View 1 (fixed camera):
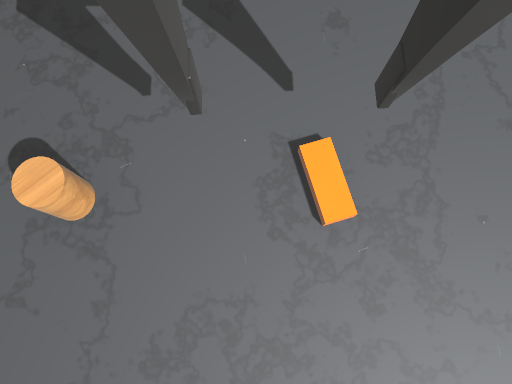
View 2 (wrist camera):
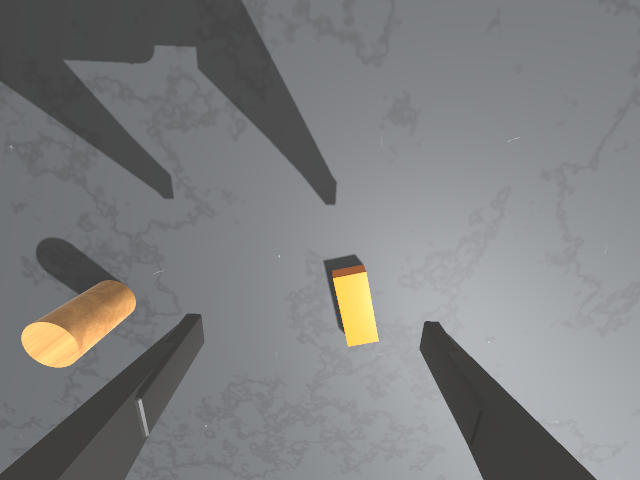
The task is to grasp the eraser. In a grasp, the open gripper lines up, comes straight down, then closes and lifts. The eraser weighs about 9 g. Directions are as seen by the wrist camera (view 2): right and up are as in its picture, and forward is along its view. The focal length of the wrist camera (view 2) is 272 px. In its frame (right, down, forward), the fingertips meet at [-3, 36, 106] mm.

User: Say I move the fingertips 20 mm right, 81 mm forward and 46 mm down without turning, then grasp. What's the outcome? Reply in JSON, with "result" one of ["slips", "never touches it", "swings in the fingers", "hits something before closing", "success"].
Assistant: {"result": "never touches it"}
